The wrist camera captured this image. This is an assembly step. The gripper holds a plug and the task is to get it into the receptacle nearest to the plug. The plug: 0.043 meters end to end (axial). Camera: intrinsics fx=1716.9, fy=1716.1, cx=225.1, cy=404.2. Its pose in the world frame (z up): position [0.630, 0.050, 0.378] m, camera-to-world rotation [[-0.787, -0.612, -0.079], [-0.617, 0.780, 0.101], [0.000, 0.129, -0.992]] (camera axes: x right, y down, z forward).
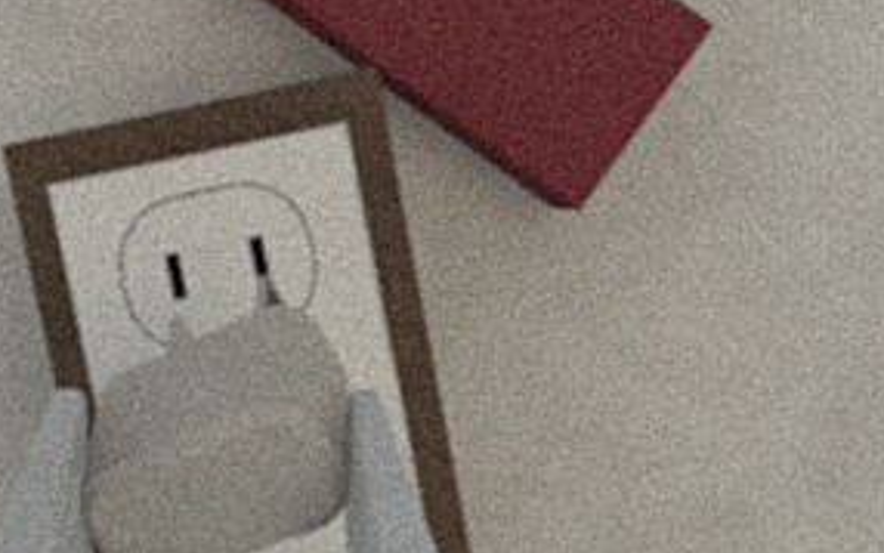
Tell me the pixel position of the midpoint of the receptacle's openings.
(217, 267)

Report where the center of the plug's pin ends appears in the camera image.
(230, 314)

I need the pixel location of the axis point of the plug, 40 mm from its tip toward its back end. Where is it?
(214, 488)

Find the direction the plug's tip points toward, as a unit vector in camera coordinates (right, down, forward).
[0.05, -0.52, 0.85]

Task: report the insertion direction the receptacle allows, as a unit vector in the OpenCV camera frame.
[0.00, -0.13, 0.99]

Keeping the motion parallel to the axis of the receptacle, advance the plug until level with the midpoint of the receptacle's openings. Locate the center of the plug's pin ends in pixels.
(229, 296)

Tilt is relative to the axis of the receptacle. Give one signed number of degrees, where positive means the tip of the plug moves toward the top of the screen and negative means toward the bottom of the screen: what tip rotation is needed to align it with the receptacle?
-24

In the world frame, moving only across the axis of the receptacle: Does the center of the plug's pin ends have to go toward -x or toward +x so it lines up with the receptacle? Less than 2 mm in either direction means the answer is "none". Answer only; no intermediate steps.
+x

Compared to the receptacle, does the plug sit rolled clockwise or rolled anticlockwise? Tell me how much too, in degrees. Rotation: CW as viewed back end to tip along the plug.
anticlockwise, 16°

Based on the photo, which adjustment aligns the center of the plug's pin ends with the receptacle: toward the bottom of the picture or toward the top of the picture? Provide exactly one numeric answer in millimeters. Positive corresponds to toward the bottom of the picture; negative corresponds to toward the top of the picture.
-4.4

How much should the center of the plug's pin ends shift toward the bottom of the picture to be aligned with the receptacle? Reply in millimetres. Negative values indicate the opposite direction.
-4.4

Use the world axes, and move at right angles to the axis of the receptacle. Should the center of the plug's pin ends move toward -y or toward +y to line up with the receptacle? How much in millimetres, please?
-y, 2.3 mm

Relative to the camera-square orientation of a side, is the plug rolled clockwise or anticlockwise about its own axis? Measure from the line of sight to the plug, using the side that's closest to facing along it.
anticlockwise

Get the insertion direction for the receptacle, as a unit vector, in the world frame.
[0.00, 0.00, -1.00]

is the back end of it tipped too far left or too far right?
left

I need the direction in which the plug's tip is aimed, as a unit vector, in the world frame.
[0.21, -0.35, -0.91]

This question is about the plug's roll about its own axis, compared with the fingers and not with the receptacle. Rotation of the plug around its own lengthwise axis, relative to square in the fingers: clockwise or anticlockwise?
anticlockwise
